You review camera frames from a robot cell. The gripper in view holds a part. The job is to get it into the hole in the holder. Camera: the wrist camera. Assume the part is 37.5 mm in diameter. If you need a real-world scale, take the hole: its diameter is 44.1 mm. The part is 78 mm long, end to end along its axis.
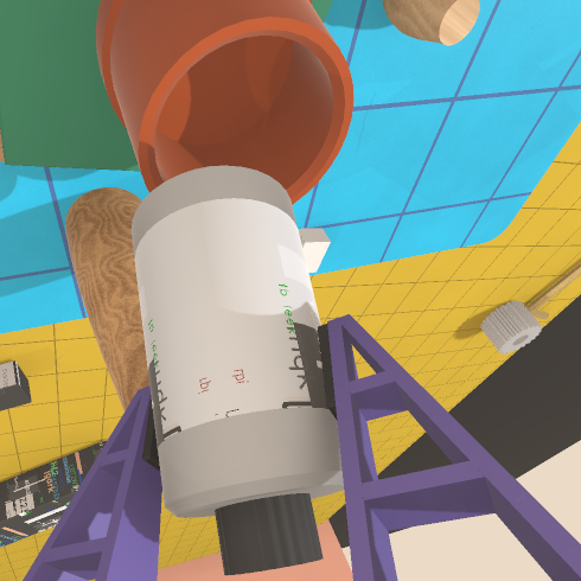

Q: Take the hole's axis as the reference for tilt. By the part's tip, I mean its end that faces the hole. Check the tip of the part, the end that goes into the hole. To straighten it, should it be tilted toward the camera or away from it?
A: Away from it
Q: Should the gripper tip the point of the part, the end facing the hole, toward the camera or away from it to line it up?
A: Away from it
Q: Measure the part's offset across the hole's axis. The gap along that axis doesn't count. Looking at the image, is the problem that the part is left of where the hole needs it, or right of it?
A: It's left of it.
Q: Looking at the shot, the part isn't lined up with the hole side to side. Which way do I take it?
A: Right
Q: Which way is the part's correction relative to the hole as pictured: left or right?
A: Right
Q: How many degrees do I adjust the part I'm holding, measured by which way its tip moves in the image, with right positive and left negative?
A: -9°
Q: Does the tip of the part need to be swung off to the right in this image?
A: No.
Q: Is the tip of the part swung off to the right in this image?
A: Yes.
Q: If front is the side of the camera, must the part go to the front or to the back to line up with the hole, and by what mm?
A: To the front, 2.0 mm.
